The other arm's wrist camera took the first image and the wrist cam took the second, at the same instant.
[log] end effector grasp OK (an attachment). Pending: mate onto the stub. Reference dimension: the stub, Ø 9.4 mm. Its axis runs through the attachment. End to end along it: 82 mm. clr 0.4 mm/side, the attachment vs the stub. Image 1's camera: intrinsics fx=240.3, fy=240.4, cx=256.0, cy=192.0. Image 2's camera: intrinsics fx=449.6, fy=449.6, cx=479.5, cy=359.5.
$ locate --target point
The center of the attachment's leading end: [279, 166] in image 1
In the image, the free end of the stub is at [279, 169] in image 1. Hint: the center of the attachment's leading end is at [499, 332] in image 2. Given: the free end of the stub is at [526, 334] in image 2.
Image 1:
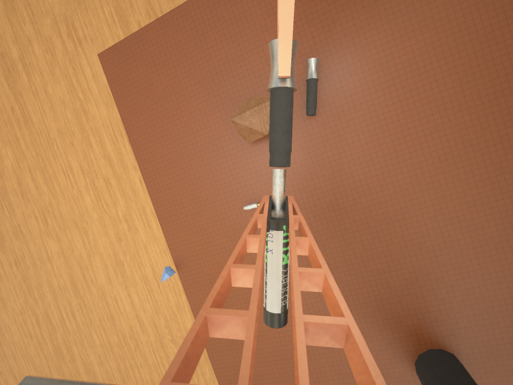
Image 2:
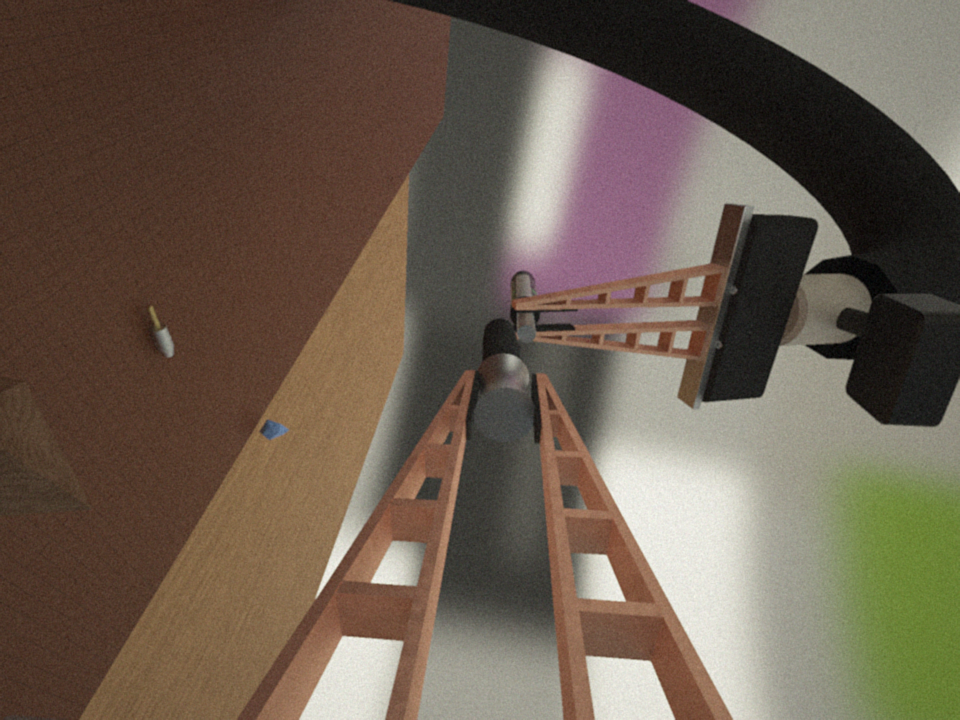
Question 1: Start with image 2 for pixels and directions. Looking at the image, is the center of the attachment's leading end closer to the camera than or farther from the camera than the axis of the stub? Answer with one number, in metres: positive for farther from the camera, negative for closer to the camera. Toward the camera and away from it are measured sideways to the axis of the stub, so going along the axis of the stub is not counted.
-0.0012
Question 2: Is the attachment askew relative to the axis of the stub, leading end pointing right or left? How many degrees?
3° left
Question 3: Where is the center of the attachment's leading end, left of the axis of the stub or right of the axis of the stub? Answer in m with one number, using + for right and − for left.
-0.0136
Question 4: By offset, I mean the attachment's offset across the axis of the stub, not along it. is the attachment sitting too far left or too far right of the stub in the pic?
too far left
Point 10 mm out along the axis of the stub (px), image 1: [279, 154]
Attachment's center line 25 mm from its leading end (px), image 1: [280, 131]
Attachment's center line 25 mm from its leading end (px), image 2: [500, 351]
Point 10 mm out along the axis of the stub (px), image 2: [527, 341]
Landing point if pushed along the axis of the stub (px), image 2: [499, 331]
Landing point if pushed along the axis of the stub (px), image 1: [279, 168]
